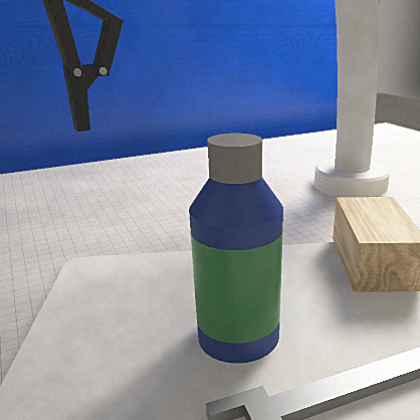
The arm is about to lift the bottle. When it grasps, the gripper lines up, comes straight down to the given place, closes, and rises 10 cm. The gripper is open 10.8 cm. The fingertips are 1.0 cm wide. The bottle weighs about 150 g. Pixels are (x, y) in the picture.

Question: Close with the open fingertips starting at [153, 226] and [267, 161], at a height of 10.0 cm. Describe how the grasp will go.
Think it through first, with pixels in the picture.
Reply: Way in: clear.
The fingers overlap it by 2.4 cm from their tips.
Width at the pads: 3.1 cm
Once gripped, the pads press on it about 20° from head-on.
Weight: about 150 g
Center of mass: [237, 262], 0.4 cm horizontally from the middle of where it's gripped
The pads can hold that.
Answer: It's held firmly, and lifts cleanly.
